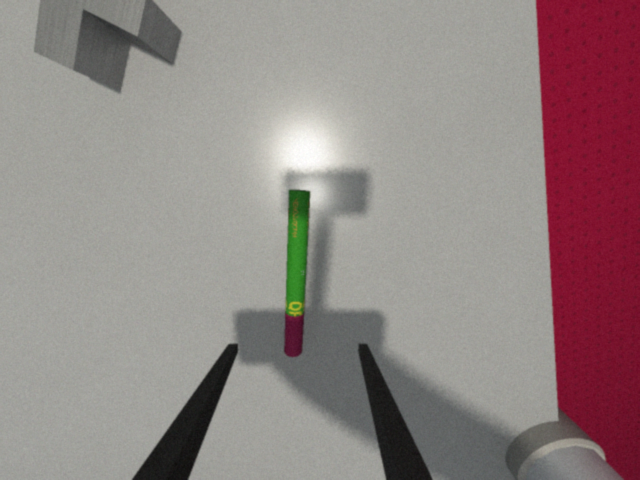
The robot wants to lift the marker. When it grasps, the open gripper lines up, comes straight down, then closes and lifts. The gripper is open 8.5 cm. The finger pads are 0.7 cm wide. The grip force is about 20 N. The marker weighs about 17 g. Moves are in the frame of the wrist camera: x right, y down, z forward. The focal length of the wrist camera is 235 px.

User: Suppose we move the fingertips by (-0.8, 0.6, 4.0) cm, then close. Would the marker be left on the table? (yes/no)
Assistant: no
